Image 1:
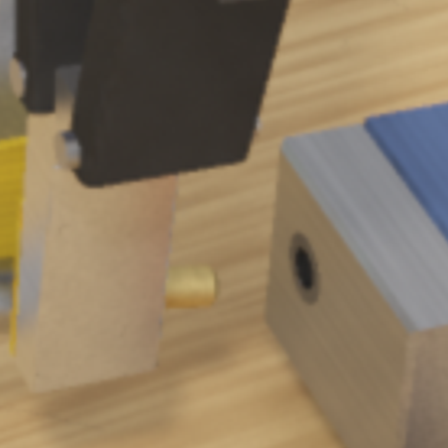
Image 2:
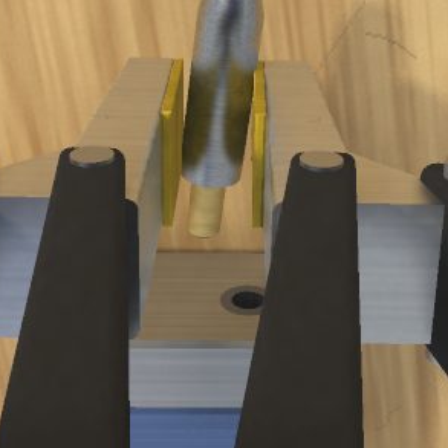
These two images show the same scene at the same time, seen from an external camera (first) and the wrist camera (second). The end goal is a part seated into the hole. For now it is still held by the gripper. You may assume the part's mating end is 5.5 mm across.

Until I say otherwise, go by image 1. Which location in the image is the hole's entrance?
x=304, y=268

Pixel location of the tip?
x=214, y=285

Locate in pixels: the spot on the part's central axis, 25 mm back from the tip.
x=24, y=295

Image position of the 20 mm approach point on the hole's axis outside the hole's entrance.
x=164, y=297

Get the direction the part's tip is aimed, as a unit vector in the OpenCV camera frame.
[0.91, -0.04, 0.41]

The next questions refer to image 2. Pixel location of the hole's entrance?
x=248, y=300

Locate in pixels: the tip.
x=202, y=232

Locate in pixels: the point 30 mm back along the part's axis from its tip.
x=224, y=59

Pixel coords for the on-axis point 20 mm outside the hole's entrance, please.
x=249, y=195

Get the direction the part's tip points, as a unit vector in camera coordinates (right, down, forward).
[-0.13, 0.91, 0.39]

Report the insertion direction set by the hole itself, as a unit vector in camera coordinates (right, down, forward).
[-0.02, 0.95, 0.31]

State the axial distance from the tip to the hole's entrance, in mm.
16.5 mm

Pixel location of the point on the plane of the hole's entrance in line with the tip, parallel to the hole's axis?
x=202, y=321

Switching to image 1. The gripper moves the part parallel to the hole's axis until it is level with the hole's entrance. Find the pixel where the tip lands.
x=332, y=261

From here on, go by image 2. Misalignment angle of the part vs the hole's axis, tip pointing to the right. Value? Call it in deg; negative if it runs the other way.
-7

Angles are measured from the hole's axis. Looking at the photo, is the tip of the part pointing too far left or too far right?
It's pointing too far left.

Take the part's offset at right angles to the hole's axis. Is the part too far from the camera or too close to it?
Too close to the camera, by 6.8 mm.

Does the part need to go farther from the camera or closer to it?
Farther from the camera, by 6.8 mm.

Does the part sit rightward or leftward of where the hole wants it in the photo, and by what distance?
Leftward, 7.7 mm

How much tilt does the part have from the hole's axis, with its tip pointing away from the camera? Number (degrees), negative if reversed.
5

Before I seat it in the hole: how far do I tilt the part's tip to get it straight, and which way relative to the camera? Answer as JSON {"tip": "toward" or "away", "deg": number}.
{"tip": "toward", "deg": 5}

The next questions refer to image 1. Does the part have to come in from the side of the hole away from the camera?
No

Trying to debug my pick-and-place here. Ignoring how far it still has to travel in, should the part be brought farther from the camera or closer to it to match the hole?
Farther

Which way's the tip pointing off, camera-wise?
Toward the camera.

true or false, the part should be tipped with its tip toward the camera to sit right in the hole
false
